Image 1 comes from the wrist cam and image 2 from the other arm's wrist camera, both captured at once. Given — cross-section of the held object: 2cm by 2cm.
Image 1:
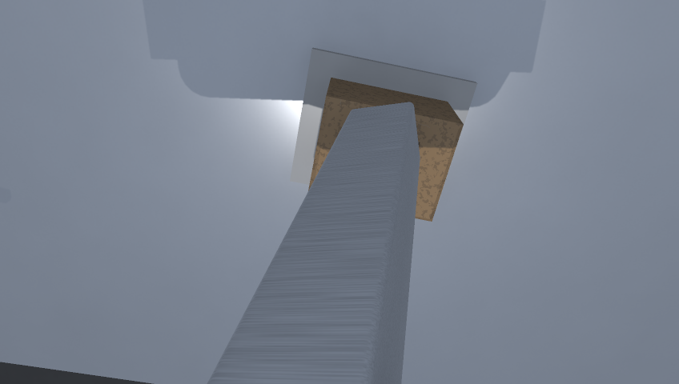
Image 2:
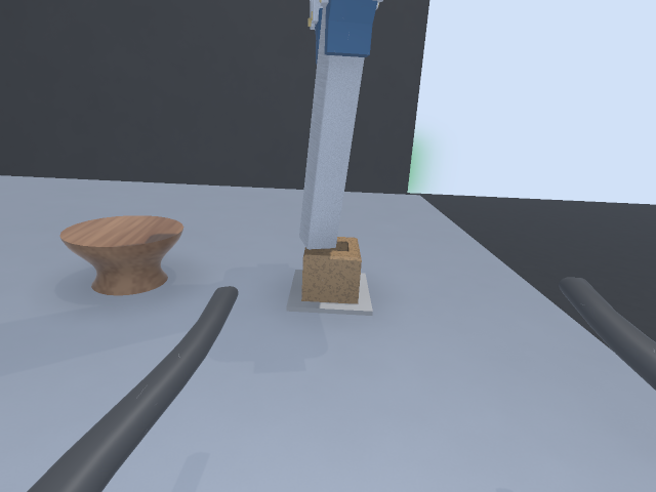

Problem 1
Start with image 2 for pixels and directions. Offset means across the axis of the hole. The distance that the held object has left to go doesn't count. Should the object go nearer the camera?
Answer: No
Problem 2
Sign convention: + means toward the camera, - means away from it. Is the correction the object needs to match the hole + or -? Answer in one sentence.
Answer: The correction is -.
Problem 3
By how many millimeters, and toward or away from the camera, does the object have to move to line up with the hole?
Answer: 1.4 mm away from the camera.
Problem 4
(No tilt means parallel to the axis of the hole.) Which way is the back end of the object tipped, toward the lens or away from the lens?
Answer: Toward the lens
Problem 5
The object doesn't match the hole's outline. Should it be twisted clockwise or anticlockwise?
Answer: clockwise
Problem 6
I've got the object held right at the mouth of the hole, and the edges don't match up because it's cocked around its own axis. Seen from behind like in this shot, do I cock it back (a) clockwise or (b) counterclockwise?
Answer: a
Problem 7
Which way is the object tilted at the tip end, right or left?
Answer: Left
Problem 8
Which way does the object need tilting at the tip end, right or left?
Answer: Right
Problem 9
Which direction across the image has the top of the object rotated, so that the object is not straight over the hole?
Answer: Right
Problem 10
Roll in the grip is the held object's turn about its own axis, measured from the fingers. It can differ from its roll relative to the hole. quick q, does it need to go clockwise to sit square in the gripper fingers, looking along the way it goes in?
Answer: yes
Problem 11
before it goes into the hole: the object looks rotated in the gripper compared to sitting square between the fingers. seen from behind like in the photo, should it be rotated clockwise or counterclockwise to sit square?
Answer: clockwise
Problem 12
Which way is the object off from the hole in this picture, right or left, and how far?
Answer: Left, 10.8 mm
